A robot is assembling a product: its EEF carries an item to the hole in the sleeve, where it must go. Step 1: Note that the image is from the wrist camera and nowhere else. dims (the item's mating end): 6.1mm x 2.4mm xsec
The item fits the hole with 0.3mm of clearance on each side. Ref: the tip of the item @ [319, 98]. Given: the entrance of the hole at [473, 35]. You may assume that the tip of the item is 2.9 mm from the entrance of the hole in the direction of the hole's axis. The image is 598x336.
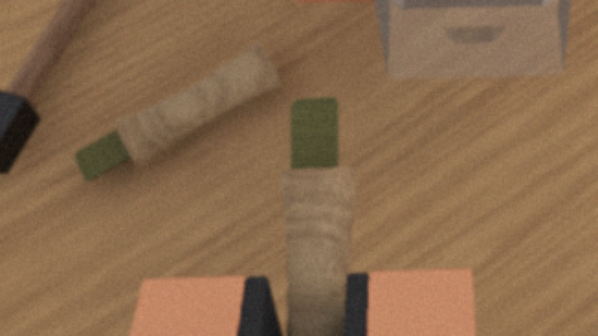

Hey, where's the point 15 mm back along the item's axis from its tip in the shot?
[318, 231]
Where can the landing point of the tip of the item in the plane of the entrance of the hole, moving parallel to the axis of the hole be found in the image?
[321, 78]
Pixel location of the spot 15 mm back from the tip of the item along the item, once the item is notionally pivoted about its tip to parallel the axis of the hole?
[306, 219]
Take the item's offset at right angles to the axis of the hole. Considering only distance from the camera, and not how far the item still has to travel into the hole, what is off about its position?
It is too far from the camera
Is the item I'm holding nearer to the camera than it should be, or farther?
It's farther than it should be.
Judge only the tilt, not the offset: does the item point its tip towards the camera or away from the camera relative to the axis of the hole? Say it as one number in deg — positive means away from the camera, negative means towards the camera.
-26
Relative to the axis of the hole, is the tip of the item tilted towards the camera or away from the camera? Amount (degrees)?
26° towards
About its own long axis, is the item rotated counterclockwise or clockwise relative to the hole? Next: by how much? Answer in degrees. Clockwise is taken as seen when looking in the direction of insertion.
17° counterclockwise
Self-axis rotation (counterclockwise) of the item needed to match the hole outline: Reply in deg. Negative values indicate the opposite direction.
-17
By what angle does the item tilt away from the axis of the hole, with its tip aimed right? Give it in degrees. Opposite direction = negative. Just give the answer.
-4
